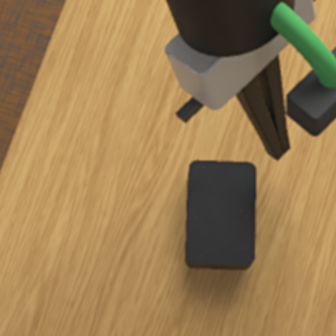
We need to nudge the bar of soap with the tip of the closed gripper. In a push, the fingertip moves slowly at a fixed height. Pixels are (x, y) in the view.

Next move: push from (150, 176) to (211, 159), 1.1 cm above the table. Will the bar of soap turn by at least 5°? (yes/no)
yes
